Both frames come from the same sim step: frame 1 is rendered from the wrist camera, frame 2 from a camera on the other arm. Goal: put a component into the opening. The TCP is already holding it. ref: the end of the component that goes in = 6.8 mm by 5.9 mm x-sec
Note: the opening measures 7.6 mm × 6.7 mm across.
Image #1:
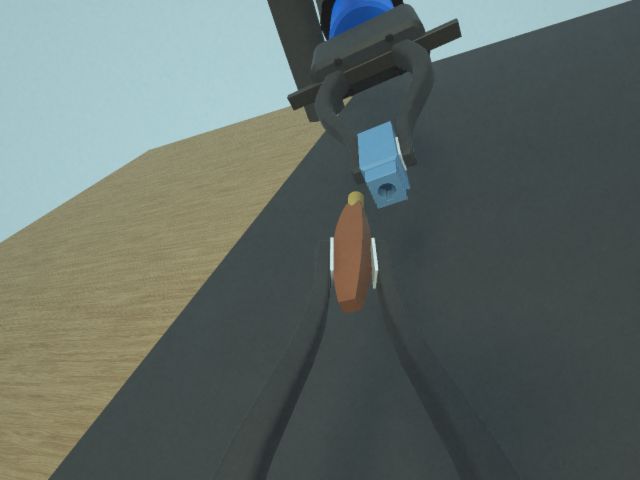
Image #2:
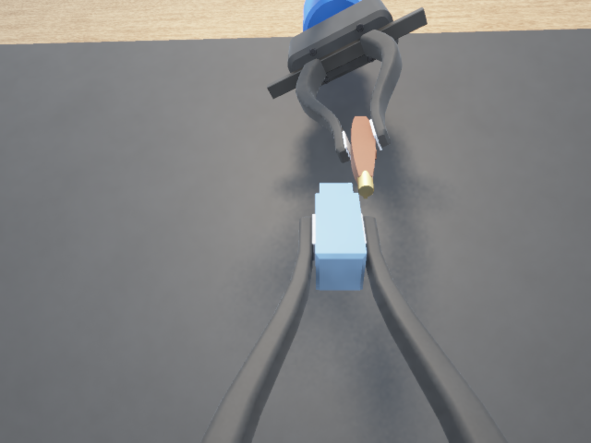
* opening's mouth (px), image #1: [387, 191]
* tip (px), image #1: [356, 197]
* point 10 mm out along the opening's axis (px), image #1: [389, 206]
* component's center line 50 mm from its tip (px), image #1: [350, 295]
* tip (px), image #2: [366, 191]
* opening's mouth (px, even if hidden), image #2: [335, 197]
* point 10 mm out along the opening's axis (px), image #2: [334, 181]
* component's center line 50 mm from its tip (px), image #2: [360, 124]
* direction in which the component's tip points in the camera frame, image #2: [-0.08, 0.69, -0.72]
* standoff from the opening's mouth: 0.6 mm
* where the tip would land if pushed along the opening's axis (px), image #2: [366, 192]
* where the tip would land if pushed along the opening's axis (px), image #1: [356, 196]
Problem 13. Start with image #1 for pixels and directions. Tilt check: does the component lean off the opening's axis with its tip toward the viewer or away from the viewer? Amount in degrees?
away, 1°
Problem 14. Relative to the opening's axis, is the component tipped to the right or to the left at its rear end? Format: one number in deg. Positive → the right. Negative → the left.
-3
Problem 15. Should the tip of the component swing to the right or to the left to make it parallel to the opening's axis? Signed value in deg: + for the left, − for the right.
3
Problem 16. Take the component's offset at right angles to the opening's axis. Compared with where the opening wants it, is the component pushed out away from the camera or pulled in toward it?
Pushed out
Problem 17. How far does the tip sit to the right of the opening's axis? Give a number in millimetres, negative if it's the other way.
-11.7
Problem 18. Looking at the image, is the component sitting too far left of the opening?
Yes
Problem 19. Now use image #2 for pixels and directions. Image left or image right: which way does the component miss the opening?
Image right
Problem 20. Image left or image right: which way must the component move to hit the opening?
Image left
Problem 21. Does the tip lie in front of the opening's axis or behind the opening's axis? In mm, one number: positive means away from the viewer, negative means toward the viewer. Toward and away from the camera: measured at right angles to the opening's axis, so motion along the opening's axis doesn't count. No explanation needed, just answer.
-0.6
